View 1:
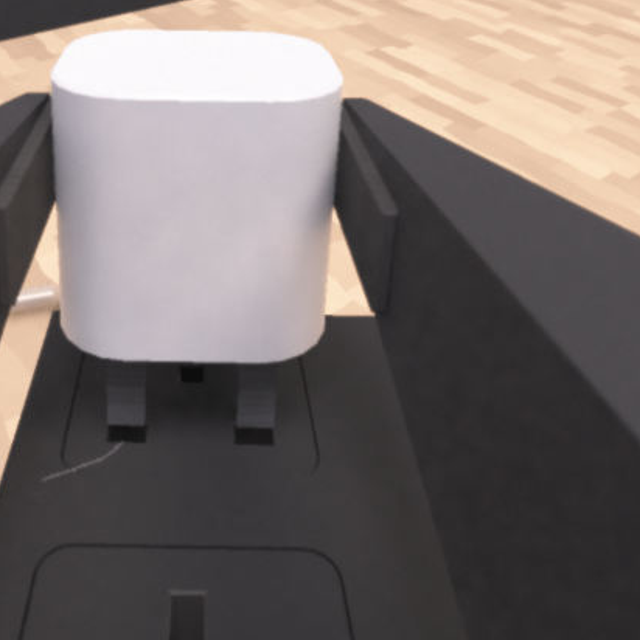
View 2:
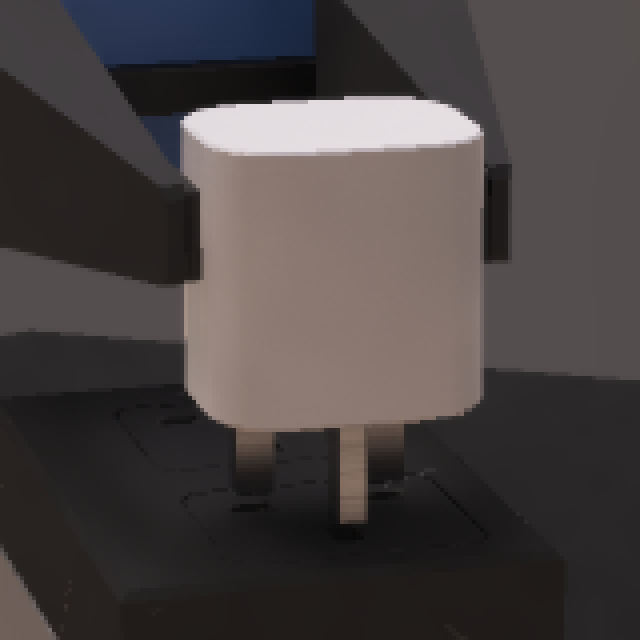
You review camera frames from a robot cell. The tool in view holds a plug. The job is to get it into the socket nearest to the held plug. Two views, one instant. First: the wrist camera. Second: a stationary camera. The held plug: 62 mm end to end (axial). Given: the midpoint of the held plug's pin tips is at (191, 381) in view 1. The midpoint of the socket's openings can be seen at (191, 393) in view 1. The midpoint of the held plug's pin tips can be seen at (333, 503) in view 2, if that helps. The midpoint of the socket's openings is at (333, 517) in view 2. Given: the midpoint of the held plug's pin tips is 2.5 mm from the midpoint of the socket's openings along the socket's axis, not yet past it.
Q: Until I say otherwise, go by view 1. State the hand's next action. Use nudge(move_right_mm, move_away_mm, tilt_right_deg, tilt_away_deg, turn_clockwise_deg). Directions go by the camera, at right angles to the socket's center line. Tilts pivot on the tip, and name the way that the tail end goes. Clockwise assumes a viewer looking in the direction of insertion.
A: nudge(0.0, -0.1, 0, 0, 0)
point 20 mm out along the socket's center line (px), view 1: (192, 300)
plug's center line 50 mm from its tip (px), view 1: (195, 130)
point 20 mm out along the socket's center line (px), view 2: (332, 399)
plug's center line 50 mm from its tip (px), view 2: (332, 201)
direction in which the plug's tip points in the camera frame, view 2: [-0.02, 0.95, 0.30]
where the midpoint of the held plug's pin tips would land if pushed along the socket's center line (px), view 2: (333, 518)
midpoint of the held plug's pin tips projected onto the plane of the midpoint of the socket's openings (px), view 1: (191, 392)
